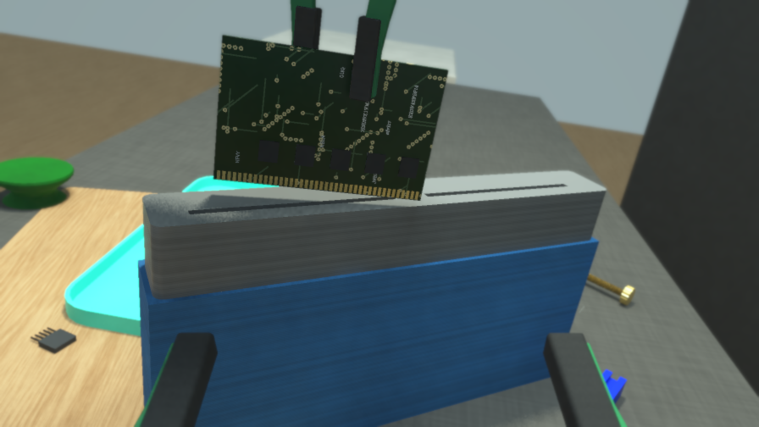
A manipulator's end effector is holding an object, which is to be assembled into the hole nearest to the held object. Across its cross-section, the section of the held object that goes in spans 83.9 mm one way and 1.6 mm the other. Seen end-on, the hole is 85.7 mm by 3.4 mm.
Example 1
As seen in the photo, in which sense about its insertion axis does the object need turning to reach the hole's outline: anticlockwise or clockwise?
anticlockwise
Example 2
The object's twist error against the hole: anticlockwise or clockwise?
The twist error is clockwise.
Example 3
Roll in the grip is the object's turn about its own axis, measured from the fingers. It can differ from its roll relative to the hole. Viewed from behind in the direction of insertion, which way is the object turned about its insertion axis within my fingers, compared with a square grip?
Anticlockwise
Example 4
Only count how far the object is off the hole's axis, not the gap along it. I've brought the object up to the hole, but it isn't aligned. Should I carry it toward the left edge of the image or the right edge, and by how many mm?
The left edge, 7.4 mm
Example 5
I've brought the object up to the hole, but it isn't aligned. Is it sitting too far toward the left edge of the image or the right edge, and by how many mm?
The right edge, 7.4 mm
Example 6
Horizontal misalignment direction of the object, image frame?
right
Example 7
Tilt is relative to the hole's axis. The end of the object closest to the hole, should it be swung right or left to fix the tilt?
It should be swung right.
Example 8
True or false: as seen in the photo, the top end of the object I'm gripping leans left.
False
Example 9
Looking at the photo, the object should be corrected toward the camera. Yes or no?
Yes
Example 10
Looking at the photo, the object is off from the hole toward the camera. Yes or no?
No
